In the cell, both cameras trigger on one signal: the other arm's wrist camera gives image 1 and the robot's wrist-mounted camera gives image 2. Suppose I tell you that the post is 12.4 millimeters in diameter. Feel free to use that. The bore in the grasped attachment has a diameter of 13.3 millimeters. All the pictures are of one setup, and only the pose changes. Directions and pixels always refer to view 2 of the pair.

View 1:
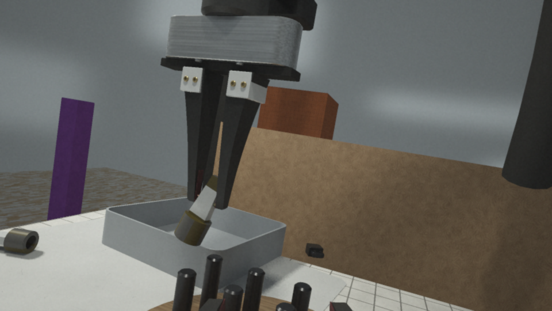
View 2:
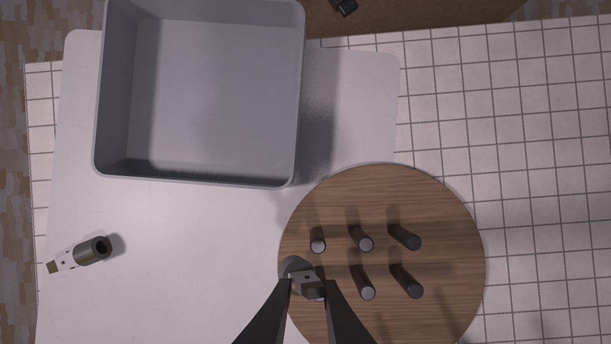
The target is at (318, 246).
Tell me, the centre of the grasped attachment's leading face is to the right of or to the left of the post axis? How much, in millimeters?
17 mm left
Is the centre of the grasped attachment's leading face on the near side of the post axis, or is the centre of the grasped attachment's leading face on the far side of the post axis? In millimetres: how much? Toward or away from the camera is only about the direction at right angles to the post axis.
14 mm to the far side
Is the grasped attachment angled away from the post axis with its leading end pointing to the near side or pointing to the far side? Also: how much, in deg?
8.6 degrees to the far side
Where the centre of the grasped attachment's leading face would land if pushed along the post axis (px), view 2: (293, 264)

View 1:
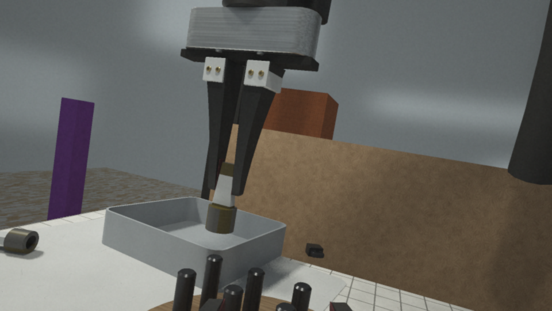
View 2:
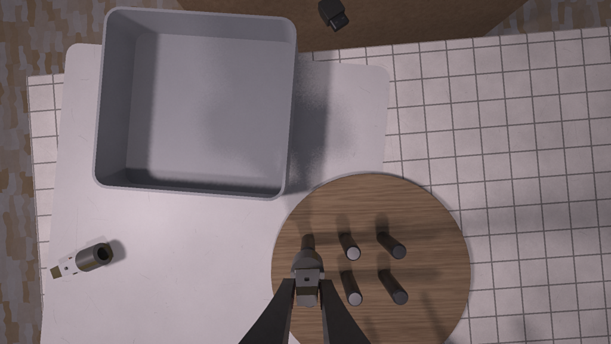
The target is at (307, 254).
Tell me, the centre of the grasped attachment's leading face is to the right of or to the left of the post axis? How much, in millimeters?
0 mm
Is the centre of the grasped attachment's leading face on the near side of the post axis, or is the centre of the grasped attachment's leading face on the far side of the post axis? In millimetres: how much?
0 mm
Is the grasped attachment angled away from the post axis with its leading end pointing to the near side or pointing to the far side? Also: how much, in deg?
0.0 degrees
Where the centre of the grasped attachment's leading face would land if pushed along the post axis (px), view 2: (307, 254)

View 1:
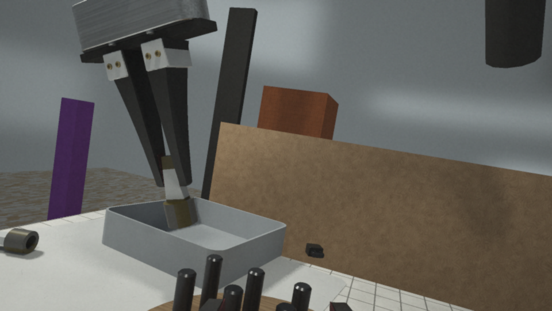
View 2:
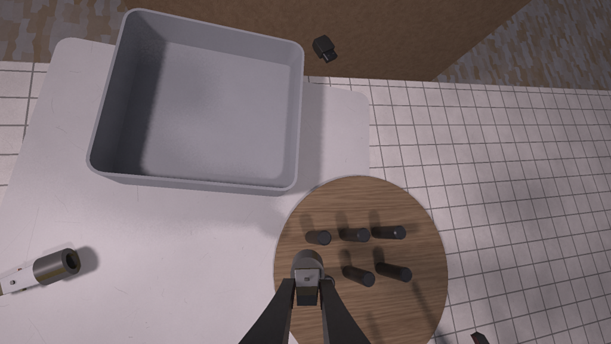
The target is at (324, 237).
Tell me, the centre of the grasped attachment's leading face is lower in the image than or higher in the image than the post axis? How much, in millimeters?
22 mm lower
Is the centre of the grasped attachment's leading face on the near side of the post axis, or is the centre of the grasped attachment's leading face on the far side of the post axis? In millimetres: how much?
16 mm to the near side
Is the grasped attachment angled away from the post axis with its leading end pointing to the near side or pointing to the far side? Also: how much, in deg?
11.4 degrees to the far side
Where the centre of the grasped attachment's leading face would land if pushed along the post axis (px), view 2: (300, 261)
